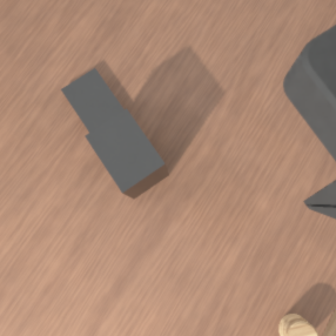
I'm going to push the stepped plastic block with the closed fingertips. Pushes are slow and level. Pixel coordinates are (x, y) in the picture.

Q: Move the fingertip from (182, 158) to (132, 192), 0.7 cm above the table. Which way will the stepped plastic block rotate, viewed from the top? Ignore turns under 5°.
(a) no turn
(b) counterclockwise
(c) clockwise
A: c
